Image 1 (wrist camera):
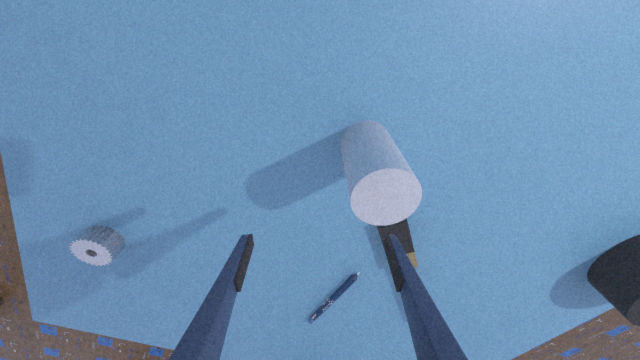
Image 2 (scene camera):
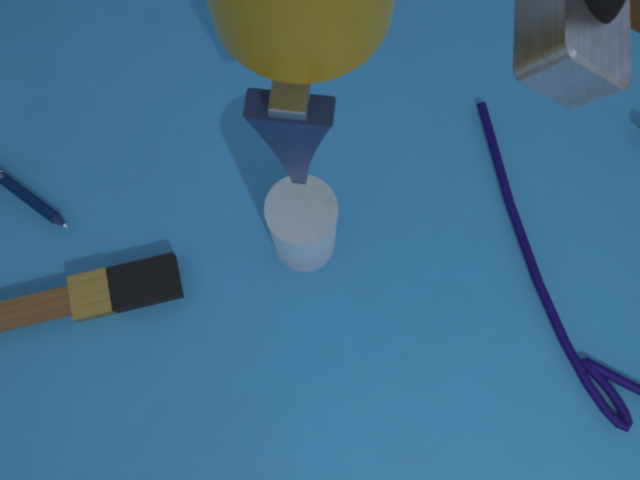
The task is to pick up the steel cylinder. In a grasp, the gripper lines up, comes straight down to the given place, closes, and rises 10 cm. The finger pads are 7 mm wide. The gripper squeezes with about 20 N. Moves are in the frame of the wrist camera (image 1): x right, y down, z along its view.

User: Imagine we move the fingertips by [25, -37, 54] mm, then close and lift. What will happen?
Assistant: A finger hits the steel cylinder on the way in.
